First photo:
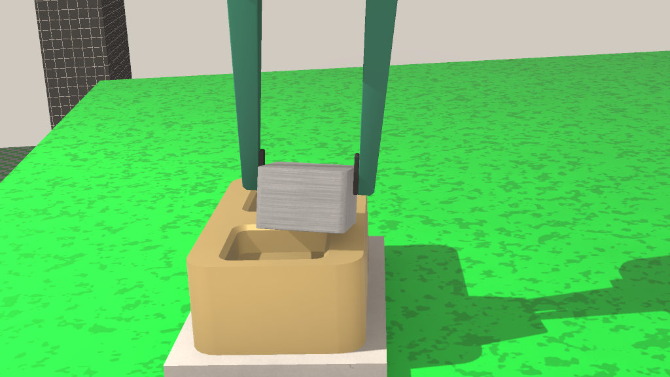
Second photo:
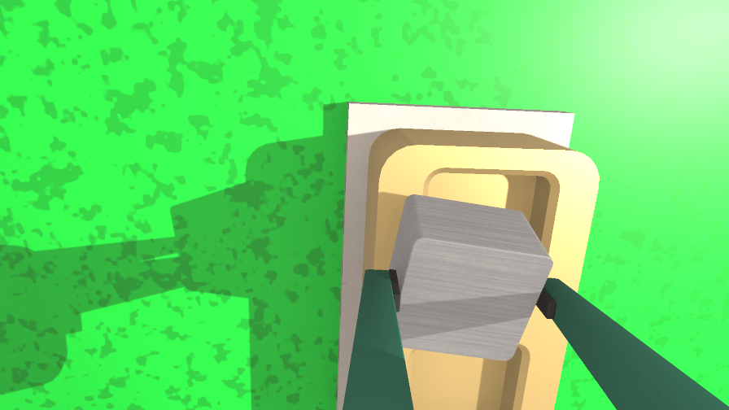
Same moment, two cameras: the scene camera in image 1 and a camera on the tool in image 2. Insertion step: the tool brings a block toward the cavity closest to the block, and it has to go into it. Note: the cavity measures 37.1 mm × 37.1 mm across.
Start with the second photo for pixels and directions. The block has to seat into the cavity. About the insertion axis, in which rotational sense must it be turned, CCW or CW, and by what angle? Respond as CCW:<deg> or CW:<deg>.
CCW:6.6

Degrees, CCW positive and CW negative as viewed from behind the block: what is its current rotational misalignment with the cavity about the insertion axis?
-6.6°

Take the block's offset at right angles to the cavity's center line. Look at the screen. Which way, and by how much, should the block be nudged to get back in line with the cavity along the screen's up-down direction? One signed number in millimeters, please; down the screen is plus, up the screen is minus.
-3.2 mm

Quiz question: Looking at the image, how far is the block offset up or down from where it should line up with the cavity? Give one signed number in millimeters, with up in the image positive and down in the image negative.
-3.2 mm

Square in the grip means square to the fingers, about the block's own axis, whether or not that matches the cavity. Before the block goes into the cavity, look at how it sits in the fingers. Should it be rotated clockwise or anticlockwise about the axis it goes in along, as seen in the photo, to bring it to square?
It should be rotated anticlockwise.

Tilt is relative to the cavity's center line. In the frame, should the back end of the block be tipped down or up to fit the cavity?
up

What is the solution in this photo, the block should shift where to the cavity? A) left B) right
B

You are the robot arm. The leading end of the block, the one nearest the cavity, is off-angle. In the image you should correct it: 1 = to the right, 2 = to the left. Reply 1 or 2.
2
